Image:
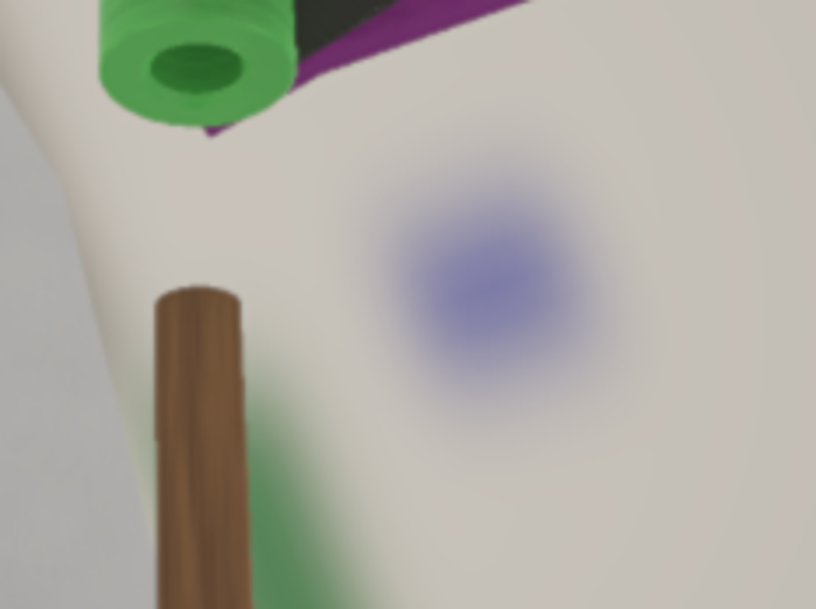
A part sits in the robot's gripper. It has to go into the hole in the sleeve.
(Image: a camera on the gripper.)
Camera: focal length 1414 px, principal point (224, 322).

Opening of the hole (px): (197, 77)
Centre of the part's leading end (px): (197, 306)
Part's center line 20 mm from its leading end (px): (201, 462)
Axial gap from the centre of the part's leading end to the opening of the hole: 2.49 cm
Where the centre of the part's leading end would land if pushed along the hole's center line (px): (194, 126)
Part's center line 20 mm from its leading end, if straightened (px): (200, 466)
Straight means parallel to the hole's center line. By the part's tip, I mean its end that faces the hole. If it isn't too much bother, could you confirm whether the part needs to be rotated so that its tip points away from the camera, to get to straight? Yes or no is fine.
No
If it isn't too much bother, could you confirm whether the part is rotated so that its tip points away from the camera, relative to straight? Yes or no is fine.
Yes
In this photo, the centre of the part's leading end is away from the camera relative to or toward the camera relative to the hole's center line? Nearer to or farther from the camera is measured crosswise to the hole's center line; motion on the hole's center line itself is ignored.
Away
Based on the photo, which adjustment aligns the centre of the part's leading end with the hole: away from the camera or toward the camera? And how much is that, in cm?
1.13 cm toward
